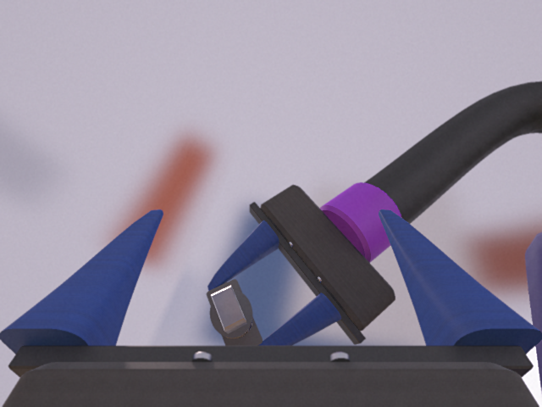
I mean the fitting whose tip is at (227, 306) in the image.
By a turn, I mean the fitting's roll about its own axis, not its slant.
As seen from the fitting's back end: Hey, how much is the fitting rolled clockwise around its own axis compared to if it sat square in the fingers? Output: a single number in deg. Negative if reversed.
-10.8
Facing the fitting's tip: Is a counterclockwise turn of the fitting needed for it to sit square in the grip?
yes
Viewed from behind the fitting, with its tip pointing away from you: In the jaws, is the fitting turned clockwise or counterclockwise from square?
counterclockwise
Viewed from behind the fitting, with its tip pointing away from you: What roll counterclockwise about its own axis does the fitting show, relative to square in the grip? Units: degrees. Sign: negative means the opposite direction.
10.8
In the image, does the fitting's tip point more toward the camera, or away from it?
toward
